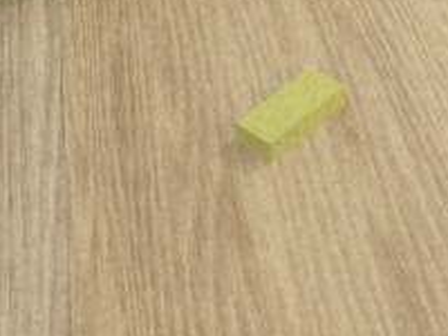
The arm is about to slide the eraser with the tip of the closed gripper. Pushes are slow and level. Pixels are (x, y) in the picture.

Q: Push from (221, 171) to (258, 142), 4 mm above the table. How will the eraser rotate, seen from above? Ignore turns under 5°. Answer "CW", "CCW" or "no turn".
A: no turn

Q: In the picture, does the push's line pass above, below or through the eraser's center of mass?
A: Through it

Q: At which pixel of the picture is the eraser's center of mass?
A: (291, 113)
